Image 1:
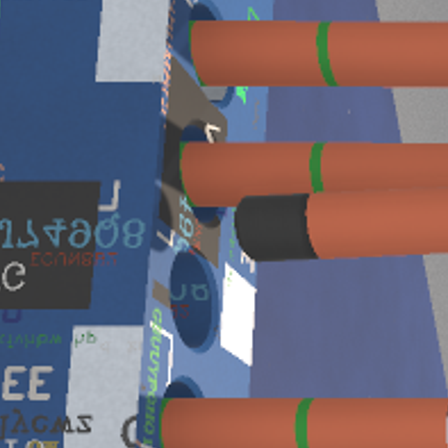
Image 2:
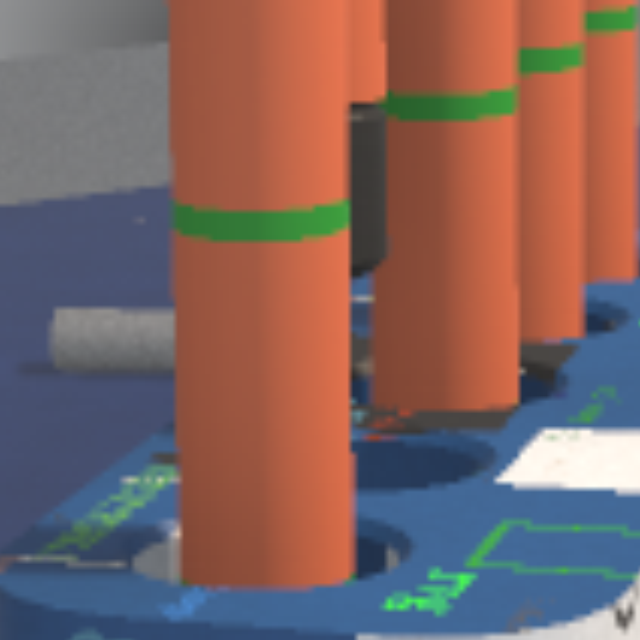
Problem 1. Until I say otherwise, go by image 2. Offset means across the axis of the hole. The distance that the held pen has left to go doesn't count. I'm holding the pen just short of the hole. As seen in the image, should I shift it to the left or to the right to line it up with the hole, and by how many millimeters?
To the right, 3.0 mm
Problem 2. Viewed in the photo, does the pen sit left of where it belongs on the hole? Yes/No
Yes
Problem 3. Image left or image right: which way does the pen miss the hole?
Image left
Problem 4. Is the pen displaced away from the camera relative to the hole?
Yes
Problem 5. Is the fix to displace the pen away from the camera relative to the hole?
No
